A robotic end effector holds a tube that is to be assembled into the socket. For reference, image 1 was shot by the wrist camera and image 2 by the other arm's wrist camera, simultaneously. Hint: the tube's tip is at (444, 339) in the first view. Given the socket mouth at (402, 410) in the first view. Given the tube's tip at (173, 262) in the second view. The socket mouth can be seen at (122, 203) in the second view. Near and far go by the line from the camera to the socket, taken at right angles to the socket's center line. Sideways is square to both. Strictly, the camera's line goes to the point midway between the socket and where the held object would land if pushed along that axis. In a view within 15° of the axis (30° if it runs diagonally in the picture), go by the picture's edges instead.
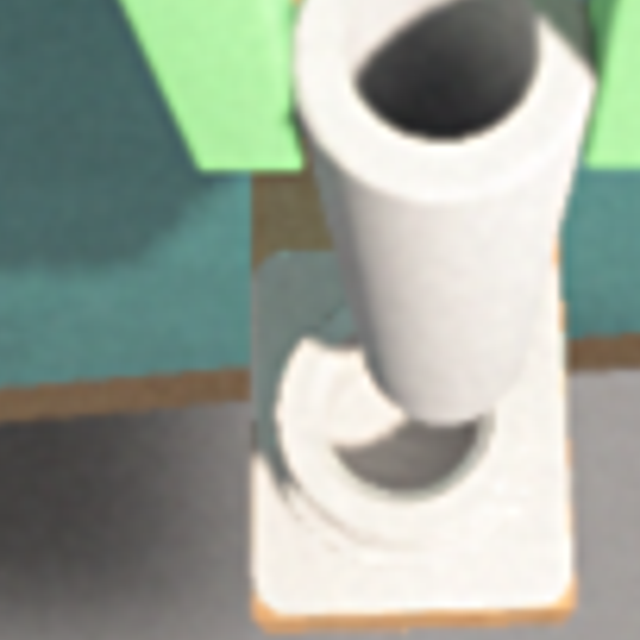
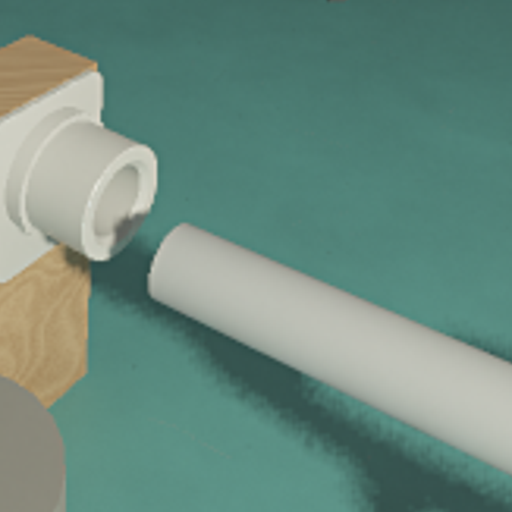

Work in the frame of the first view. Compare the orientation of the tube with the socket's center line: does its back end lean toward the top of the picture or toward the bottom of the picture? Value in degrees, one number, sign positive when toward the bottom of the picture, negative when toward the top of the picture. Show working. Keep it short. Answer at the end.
Leading end at (444, 339)
50 mm back along its center line: (443, 261)
If it were straight, that would be at (442, 235)
The difference has a component of 25.6 px toward the bottom of the picture
At about 9.29 px/mm, that's 25.6 / 9.29 = 2.8 mm
Its back end leans asin(2.8 / 50) = 3° that way, so its leading end points toward the top of the picture
Answer: 3
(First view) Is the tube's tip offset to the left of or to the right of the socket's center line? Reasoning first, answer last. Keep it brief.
Leading end at (444, 339), socket at (402, 410)
Gap along the axis ≈ 21.7 mm
Pushed straight in, it lands at (444, 373)
Its miss has a component of 42.4 px to the right
Scale that way ≈ 7.32 px/mm
Offset = 42.4 / 7.32 = 5.8 mm
Answer: Right
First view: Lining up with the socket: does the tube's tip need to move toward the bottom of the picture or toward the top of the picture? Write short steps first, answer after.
Leading end at (444, 339), socket at (402, 410)
Gap along the axis ≈ 21.7 mm
Pushed straight in, it lands at (444, 373)
Its miss has a component of 36.9 px toward the top of the picture
Scale that way ≈ 7.2 px/mm
Offset = 36.9 / 7.2 = 5.1 mm
Answer: Down
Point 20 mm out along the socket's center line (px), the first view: (398, 381)
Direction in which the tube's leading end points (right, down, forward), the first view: [0.00, 0.21, 0.98]
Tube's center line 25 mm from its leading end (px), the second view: (255, 300)
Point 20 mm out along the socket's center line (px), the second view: (182, 233)
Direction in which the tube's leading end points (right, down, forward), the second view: [-0.81, -0.28, 0.51]
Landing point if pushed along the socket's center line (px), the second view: (108, 228)
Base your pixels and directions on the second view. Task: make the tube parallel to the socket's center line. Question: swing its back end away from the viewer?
Yes
